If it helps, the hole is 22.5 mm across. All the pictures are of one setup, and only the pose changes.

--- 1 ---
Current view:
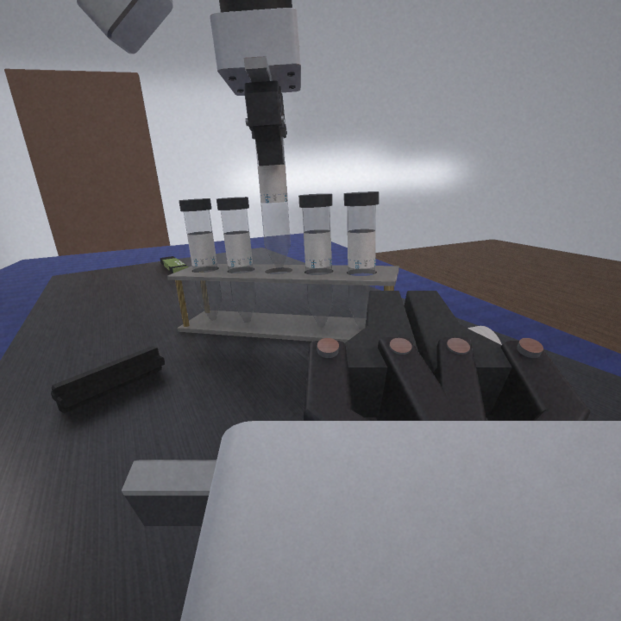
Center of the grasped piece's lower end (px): (279, 268)
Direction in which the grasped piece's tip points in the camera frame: [0.04, 0.94, 0.34]
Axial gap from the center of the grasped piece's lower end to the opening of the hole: 2.0 mm

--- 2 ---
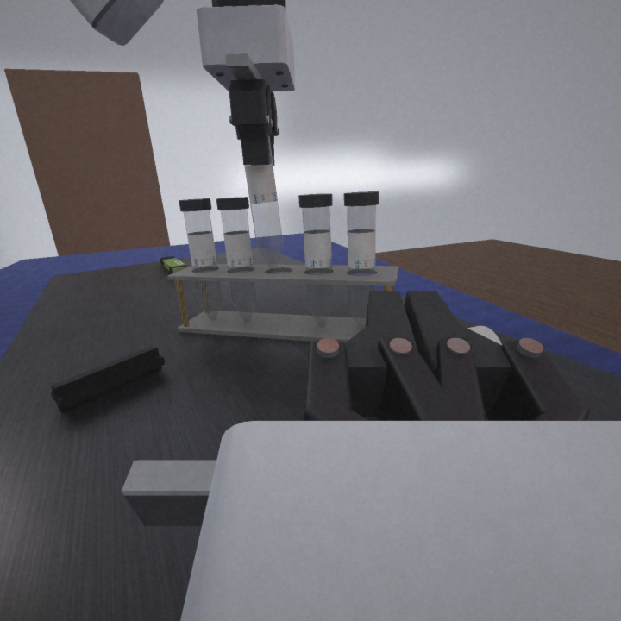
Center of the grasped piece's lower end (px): (273, 269)
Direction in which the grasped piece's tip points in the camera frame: [0.10, 0.94, 0.33]
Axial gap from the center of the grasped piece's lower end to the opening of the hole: 2.5 mm

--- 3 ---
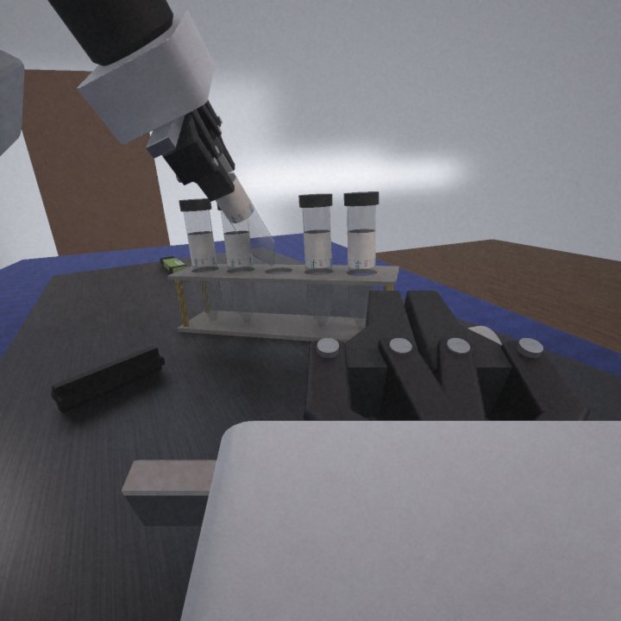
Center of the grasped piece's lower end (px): (272, 263)
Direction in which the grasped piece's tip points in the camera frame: [0.35, 0.60, 0.72]
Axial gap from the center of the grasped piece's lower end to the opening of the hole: 5.5 mm

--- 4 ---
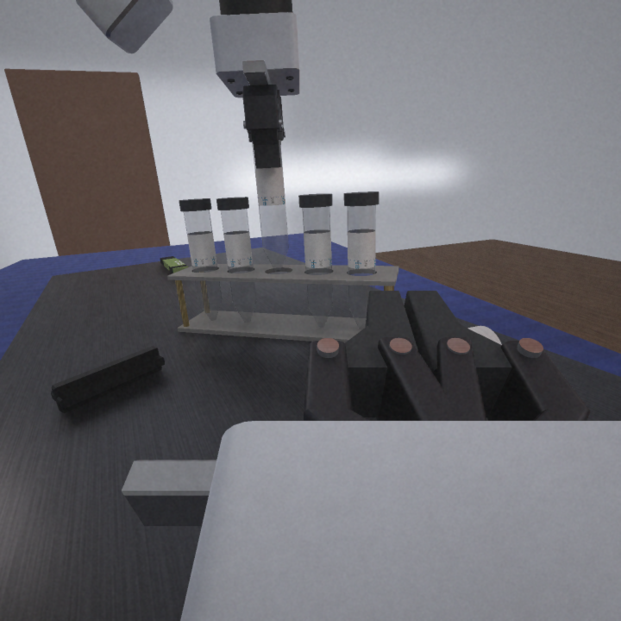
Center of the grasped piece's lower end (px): (278, 270)
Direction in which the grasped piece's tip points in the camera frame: [0.05, 0.94, 0.34]
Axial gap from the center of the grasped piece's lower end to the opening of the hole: 0.2 mm

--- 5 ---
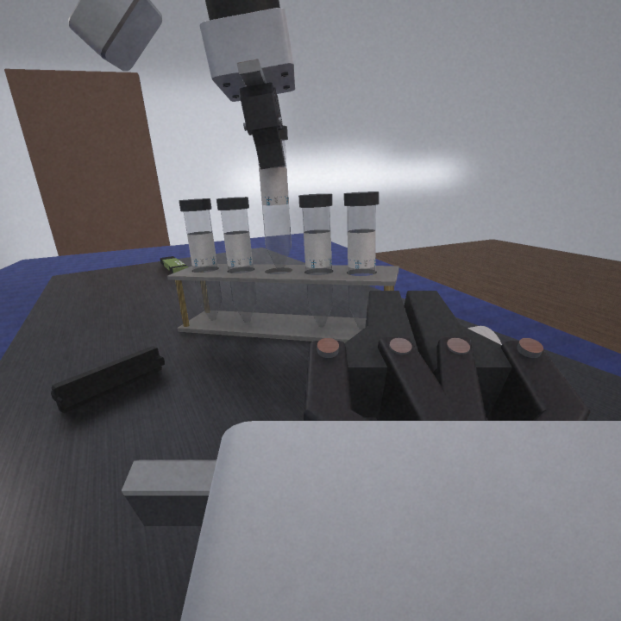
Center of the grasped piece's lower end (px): (280, 269)
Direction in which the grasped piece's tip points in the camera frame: [0.04, 0.93, 0.37]
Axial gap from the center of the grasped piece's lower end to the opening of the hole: 0.5 mm

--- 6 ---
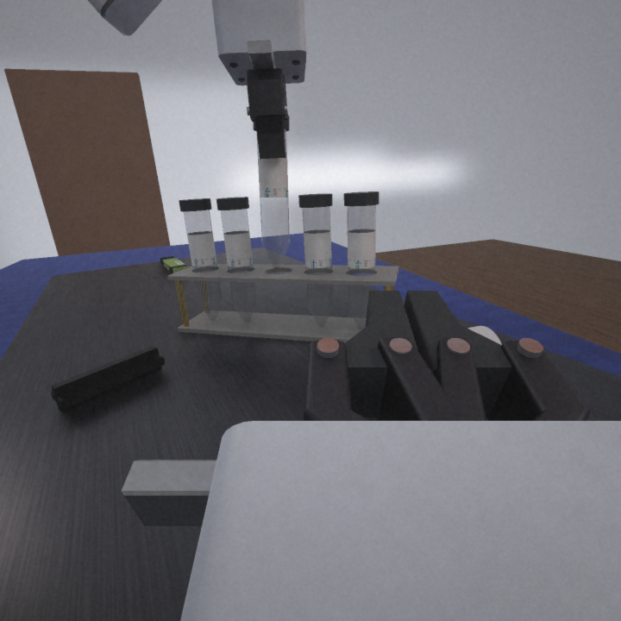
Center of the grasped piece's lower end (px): (276, 267)
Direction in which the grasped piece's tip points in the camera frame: [0.01, 0.95, 0.30]
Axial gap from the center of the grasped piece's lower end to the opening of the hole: 5.9 mm

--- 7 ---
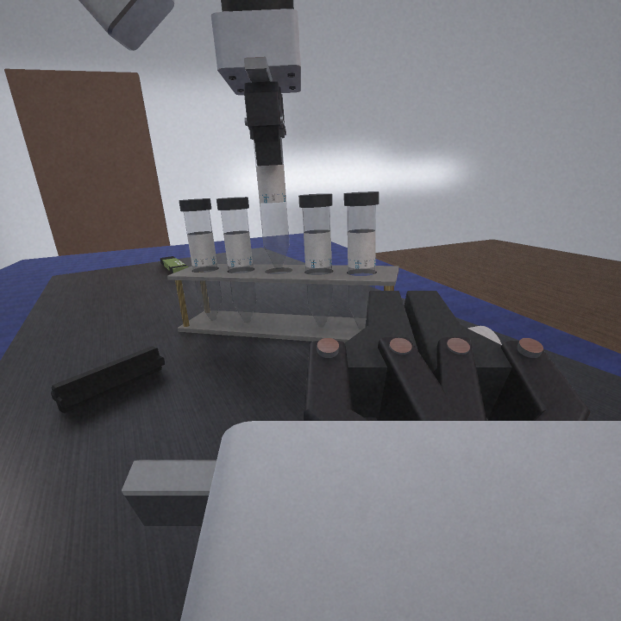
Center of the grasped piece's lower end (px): (278, 268)
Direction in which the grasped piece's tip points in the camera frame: [0.05, 0.94, 0.34]
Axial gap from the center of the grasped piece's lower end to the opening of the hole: 1.9 mm

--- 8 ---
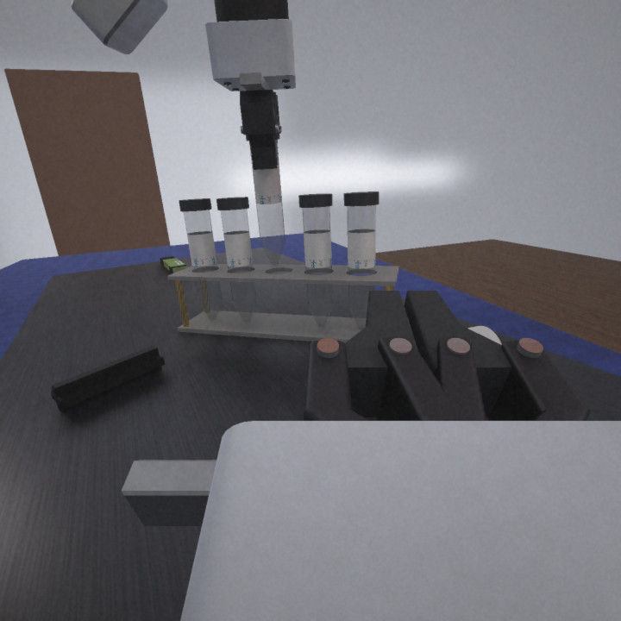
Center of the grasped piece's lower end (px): (275, 264)
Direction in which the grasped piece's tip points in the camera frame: [0.04, 0.90, 0.44]
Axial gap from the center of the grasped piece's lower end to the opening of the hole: 1.9 mm
